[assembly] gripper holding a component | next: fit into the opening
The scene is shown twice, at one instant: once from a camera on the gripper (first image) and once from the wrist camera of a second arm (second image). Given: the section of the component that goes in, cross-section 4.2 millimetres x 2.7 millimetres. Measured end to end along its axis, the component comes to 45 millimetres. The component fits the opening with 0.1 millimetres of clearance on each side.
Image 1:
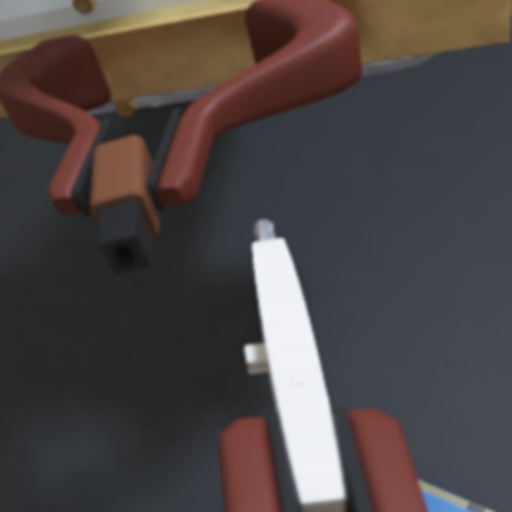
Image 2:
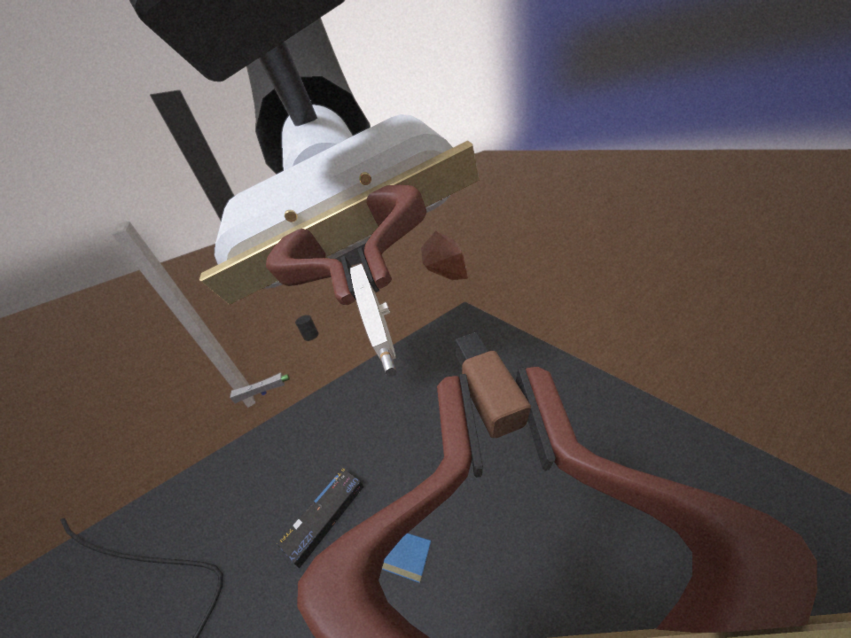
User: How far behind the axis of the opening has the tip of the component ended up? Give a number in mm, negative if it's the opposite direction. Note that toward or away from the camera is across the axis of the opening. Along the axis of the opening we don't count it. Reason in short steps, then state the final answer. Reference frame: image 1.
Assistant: Image 1: tip at (263, 229), opening at (124, 256)
Image 2: tip at (391, 372), opening at (465, 343)
Let g be the gap along the axis, d the offset away from image 1's camera, and s the offset to the right in image 1
s ≈ 20.9 mm
In image 1 it looks -4.1 mm out along the axis: 0.68 g + 0.72 d - 0.11 s = -4.1
In image 2 it looks 2.8 mm out along the axis: 0.82 g - 0.57 d + 0.06 s = 2.8
Solving: g = 0.1 mm, d = -2.6 mm
So: -2.6
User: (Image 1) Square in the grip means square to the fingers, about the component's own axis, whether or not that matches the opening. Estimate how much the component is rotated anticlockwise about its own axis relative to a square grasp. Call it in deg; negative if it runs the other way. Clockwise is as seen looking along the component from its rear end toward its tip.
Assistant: +5
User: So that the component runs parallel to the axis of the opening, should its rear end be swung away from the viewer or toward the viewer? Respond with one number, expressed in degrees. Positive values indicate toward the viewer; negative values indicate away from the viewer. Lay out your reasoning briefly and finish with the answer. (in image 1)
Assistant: Tip at (263, 229)
30 mm back along its center line: (298, 399)
If it were straight, that would be at (298, 399)
The difference has a component of 0.0 px away from the viewer
At about 4.96 px/mm, that's 0.0 / 4.96 = 0.0 mm
Its rear end leans asin(0.0 / 30) = 0° that way
So: 0
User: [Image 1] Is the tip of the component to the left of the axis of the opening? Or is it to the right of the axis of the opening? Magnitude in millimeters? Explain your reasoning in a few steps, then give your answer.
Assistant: Tip at (263, 229), opening at (124, 256)
Gap along the axis ≈ 0.2 mm
Pushed straight in, it lands at (263, 229)
Its miss has a component of 140.0 px to the right
Scale that way ≈ 6.69 px/mm
Offset = 140.0 / 6.69 = 20.9 mm
So: Right, 20.9 mm
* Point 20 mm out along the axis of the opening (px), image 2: (439, 297)
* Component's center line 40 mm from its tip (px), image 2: (362, 282)
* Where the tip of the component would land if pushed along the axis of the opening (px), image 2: (391, 372)
